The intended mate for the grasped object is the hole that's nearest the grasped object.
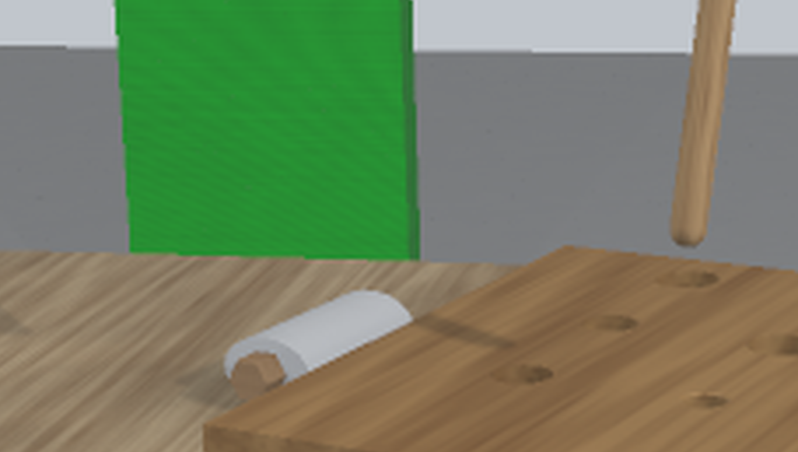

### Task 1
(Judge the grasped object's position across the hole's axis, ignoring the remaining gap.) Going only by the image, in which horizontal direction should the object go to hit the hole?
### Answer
Rightward

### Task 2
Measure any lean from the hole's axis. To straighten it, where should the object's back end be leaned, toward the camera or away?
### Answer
It should be leaned toward the camera.

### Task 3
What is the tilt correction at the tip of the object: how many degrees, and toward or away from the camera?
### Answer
18.6° away from the camera

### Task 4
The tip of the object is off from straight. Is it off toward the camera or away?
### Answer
toward

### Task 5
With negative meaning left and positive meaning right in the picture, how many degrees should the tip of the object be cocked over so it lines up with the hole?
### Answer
7.5°

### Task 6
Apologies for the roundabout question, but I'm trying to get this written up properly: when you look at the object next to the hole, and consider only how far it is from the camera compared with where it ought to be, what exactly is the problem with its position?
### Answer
It's too far from the camera
